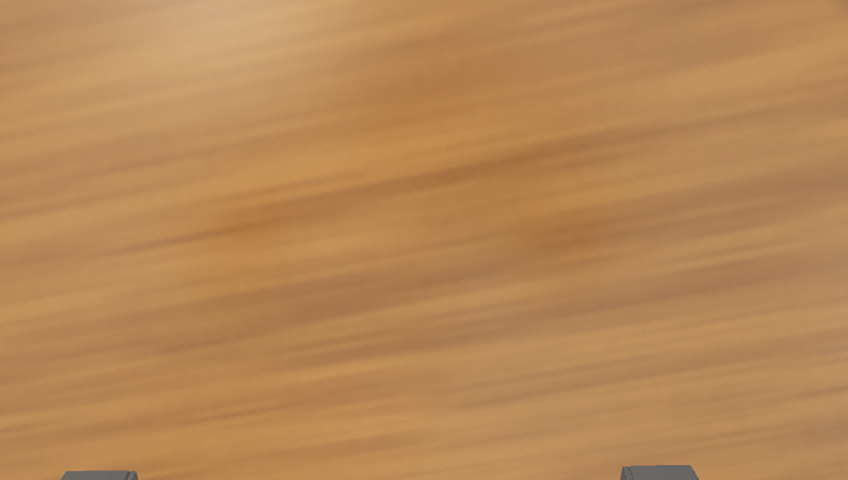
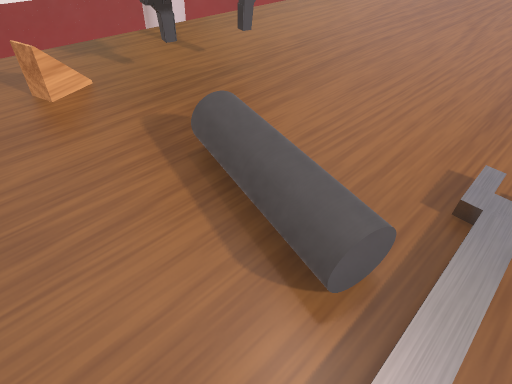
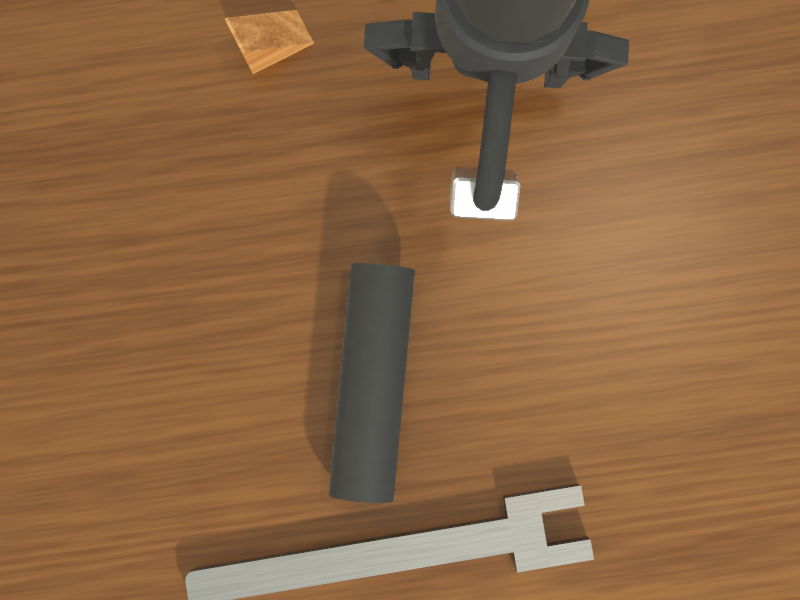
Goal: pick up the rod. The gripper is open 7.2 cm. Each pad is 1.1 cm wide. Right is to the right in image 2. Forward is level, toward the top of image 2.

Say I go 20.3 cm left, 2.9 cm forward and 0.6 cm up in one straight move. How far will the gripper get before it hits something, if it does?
All the way
